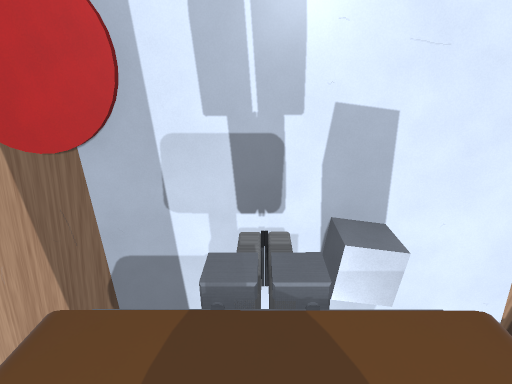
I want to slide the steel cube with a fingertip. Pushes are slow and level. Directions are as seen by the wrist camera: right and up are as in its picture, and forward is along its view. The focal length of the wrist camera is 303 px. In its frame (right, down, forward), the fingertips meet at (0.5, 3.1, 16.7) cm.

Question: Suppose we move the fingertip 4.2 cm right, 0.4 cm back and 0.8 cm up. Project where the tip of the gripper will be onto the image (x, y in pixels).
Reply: (341, 235)

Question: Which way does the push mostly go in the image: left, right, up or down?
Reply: right

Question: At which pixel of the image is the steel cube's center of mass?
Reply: (359, 259)

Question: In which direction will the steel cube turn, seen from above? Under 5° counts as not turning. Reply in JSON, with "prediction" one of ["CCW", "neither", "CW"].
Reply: {"prediction": "CW"}
